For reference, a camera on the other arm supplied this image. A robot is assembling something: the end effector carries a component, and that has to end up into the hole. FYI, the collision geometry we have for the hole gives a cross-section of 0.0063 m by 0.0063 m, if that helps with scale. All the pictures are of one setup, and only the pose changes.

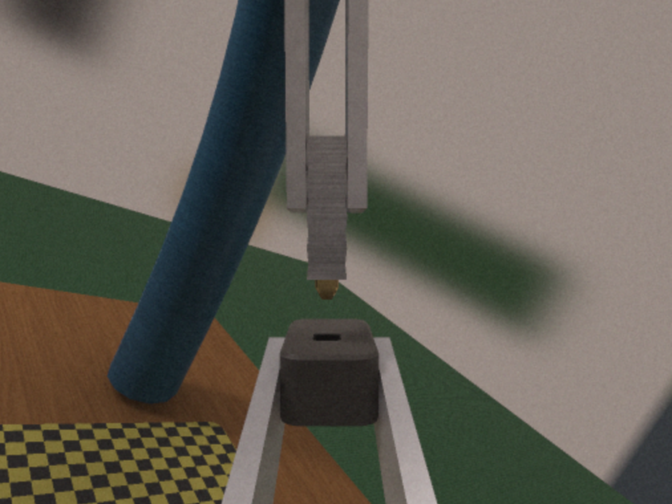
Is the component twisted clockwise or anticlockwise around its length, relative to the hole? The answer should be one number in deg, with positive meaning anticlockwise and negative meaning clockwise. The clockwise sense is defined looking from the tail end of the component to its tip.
0.0
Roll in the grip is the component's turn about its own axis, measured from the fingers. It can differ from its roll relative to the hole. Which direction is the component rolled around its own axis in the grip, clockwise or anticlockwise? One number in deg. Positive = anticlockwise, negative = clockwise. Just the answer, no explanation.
0.0
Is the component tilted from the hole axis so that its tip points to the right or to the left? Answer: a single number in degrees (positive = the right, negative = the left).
0.0
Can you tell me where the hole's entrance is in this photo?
(327, 336)
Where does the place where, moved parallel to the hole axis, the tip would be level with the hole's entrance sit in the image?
(327, 336)

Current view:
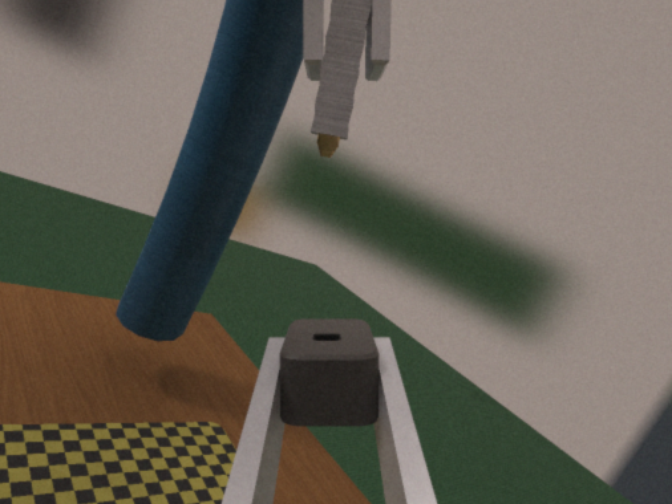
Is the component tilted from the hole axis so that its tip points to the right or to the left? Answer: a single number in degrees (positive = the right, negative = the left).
-9.9
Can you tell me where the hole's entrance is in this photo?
(327, 336)
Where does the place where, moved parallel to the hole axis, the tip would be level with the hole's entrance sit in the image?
(325, 327)

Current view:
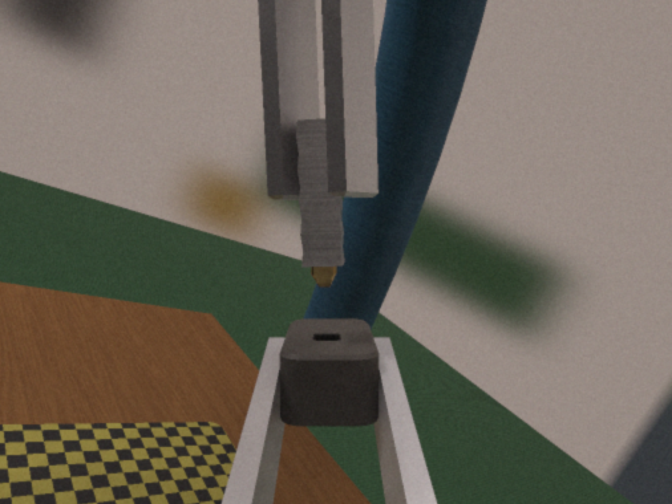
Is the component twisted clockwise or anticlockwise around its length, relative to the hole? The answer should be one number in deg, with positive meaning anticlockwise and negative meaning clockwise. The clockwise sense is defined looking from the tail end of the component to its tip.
-5.1
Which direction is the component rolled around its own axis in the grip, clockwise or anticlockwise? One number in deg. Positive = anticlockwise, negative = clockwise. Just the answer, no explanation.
+20.3
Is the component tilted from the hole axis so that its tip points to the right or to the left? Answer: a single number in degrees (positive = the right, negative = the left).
+2.1
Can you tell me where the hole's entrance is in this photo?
(327, 336)
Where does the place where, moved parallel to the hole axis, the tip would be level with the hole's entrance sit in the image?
(324, 339)

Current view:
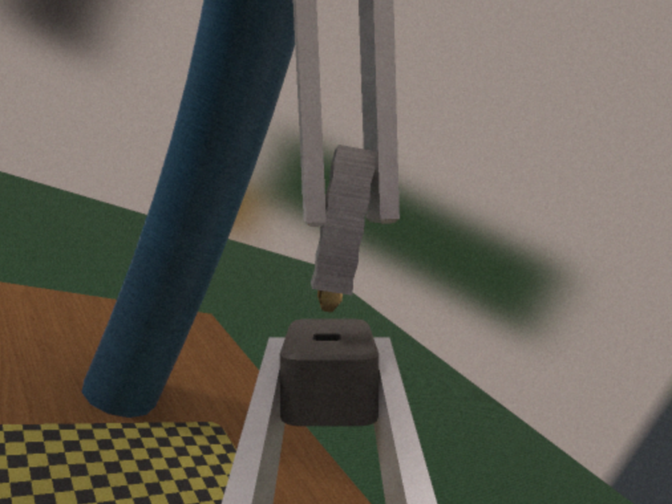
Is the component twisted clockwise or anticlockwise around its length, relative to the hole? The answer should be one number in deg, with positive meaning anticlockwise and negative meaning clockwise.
+4.8
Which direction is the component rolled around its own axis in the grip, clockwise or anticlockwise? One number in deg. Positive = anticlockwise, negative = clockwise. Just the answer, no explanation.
0.0
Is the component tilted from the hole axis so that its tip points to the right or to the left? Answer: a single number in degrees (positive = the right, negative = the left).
-9.8
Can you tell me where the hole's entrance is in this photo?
(327, 336)
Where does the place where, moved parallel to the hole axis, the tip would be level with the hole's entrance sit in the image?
(327, 339)

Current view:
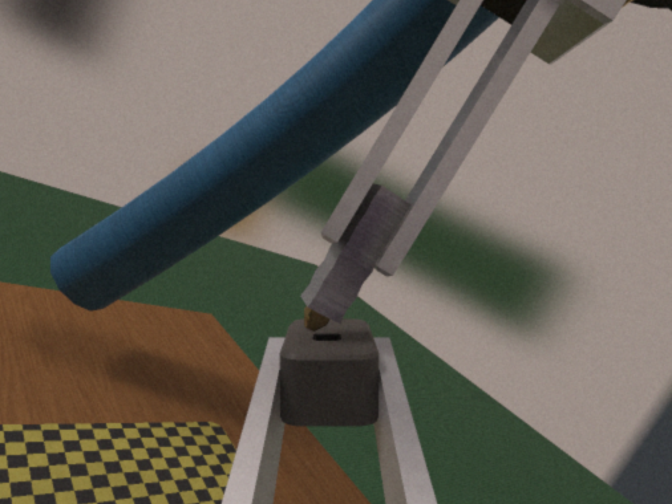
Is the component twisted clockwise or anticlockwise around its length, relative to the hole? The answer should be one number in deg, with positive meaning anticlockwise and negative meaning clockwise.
+15.8
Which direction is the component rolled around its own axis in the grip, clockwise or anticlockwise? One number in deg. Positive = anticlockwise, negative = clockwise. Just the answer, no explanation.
+15.8
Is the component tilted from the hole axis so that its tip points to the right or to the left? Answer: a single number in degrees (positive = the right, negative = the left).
-31.0
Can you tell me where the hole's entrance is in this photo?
(327, 336)
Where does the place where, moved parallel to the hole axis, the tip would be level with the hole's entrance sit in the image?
(308, 336)

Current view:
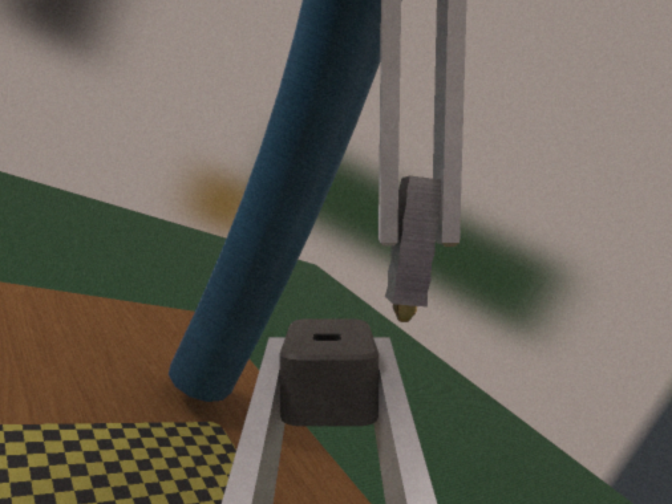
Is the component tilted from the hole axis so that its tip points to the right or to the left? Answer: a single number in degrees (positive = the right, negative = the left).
-6.5
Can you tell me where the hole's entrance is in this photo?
(327, 336)
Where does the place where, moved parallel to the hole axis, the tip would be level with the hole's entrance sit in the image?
(402, 325)
